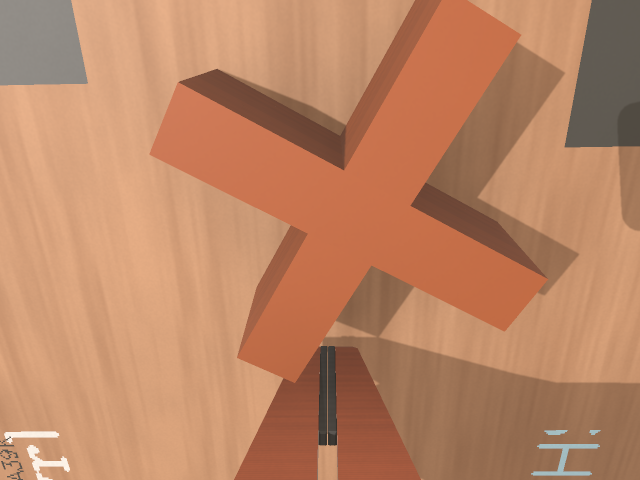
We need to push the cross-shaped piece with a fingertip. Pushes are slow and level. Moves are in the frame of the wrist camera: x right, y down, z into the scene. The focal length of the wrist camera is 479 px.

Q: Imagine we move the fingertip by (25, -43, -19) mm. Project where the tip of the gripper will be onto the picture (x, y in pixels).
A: (433, 191)

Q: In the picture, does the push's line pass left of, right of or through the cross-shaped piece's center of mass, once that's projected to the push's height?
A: Right of it

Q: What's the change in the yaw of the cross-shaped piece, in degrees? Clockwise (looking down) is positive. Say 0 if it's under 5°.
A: -15
